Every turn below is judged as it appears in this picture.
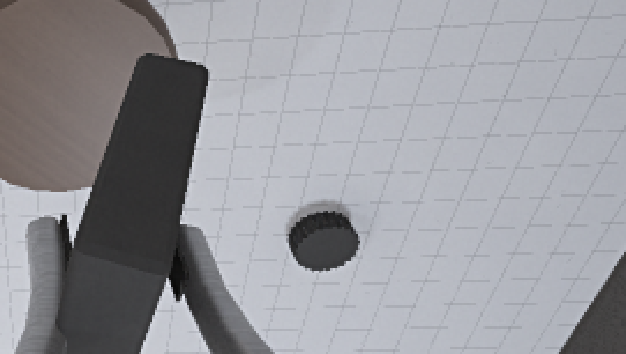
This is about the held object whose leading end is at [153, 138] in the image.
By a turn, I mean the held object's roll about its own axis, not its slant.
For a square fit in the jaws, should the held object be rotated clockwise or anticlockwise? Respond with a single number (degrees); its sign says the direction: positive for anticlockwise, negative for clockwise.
+19
